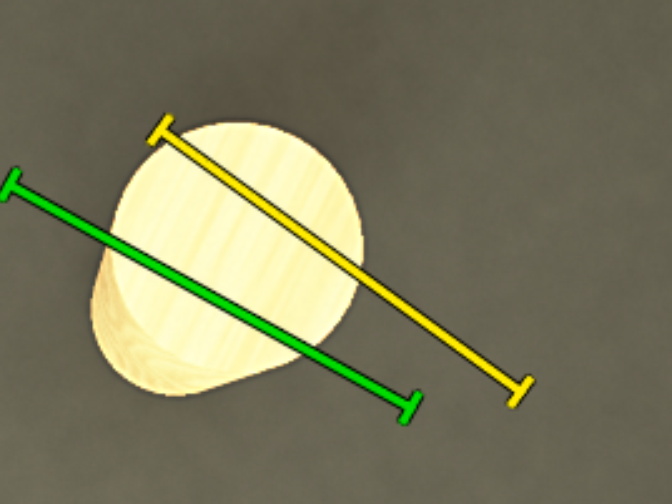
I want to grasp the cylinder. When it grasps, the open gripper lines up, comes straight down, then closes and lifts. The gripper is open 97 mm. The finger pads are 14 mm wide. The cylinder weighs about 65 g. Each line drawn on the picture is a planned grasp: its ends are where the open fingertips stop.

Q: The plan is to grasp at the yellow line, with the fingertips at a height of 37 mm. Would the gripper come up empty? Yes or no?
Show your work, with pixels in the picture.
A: Open fingertips: (160, 129) and (520, 391)
Way in: clear.
The fingers overlap it by 32 mm from their tips.
They only catch its edge, so the first finger pushes it aside.
Answer: Yes
